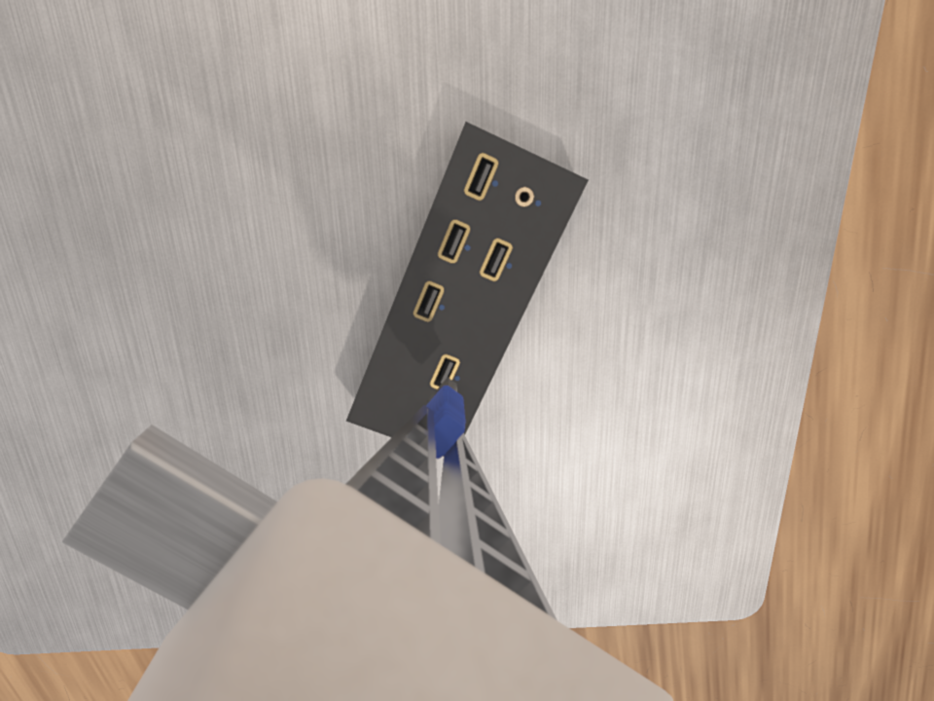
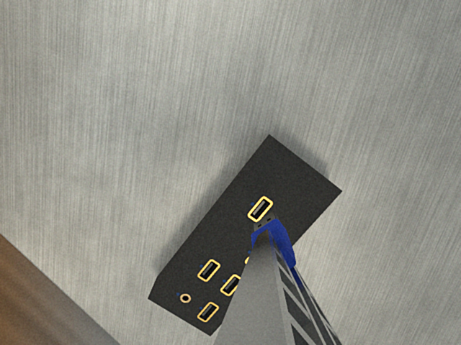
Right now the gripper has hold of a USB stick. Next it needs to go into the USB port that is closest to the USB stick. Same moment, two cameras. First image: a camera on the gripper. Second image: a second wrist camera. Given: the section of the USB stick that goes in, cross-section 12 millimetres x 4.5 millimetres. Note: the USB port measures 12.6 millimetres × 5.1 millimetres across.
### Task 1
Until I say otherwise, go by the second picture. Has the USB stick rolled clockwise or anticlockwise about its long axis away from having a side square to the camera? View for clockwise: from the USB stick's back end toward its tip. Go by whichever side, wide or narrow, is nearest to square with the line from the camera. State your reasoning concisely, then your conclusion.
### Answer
Across its tip, its midline runs from [255, 227] to [275, 214]
Square to the camera, that would run from [253, 223] to [277, 218]
So it's rolled about 24° anticlockwise
Answer: anticlockwise
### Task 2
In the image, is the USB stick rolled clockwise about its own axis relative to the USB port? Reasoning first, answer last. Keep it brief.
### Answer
Across its tip, its midline runs from [255, 227] to [275, 214]
Matched to the USB port, that would run from [258, 229] to [273, 211]
So it's rolled about 16° clockwise
Answer: yes
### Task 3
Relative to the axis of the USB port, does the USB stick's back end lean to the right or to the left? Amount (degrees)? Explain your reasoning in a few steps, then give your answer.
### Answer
Tip at [265, 220]
10 mm back along its center line: [268, 230]
If it were straight, that would be at [268, 230]
The difference has a component of 0.6 px to the left
At about 2.21 px/mm, that's 0.6 / 2.21 = 0.3 mm
Its back end leans asin(0.3 / 10) = 2° that way, so its tip points to the right
Answer: left, 2 degrees
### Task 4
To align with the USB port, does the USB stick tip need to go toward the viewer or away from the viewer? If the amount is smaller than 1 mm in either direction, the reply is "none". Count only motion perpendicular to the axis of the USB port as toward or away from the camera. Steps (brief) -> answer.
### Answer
The second picture: tip at [265, 220], USB port at [260, 209]
The first picture: tip at [442, 392], USB port at [444, 373]
Let g be the gap along the axis, d the offset away from the second picture's camera, and s the offset to the right in the second picture
s ≈ 1.3 mm
In the second picture it looks 6.0 mm out along the axis: 0.4 g + 0.92 d - 0.01 s = 6.0
In the first picture it looks 7.0 mm out along the axis: 0.38 g - 0.79 d + 0.48 s = 7.0
Solving: g = 15.9 mm, d = -0.4 mm
Answer: none
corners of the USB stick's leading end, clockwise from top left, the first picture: [447, 376], [457, 383], [436, 407], [427, 400]
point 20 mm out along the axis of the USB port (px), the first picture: [444, 394]
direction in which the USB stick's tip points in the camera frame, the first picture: [-0.05, -0.31, 0.95]
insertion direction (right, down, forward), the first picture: [-0.03, -0.34, 0.94]
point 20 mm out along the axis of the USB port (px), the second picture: [264, 225]
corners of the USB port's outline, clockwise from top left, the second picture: [263, 198], [271, 203], [256, 220], [249, 215]
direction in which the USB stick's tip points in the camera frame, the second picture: [0.03, -0.28, 0.96]
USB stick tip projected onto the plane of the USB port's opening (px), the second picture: [262, 208]
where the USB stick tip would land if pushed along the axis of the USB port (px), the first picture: [442, 375]
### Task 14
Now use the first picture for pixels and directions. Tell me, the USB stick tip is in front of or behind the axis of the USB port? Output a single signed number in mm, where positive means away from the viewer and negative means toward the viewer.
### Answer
+1.0
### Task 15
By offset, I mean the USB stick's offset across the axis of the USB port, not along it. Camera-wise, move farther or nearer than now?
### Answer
Nearer
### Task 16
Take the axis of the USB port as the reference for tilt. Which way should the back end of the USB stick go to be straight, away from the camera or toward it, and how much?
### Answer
Away from the camera, 2 degrees.
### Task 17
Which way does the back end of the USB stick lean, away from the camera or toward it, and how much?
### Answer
Toward the camera, 2 degrees.
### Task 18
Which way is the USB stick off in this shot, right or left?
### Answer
It's off to the left.
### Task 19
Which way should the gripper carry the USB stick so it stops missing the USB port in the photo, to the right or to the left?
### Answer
It should carry it to the right.
